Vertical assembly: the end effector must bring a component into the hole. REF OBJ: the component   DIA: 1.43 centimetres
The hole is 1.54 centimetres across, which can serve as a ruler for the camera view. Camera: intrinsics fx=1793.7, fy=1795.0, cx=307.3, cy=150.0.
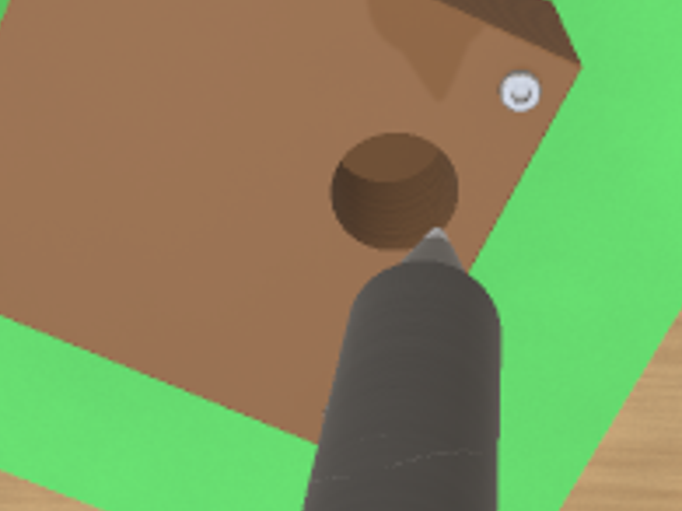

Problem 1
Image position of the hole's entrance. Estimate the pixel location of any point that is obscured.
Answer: (394, 192)
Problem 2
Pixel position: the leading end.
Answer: (437, 233)
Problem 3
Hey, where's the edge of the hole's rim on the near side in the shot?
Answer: (385, 133)
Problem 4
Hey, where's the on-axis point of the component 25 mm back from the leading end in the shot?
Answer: (425, 320)
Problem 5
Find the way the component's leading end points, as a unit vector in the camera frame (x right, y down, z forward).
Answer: [0.11, -0.28, 0.95]
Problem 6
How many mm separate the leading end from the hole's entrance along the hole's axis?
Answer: 22.6 mm
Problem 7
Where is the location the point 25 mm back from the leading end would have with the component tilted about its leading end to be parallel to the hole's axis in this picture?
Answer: (456, 341)
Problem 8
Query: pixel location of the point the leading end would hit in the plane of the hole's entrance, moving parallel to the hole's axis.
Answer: (423, 156)
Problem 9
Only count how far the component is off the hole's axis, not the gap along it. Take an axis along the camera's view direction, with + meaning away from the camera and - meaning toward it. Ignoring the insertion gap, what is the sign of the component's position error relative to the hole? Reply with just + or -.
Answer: -
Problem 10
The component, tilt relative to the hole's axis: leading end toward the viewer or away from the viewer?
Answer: away
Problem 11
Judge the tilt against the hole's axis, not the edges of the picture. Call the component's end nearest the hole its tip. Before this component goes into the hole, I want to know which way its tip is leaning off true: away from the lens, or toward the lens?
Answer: Away from the lens
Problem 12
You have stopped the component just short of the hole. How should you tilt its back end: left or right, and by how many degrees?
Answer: Right, 6°
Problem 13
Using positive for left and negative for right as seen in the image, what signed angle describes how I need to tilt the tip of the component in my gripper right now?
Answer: 6°
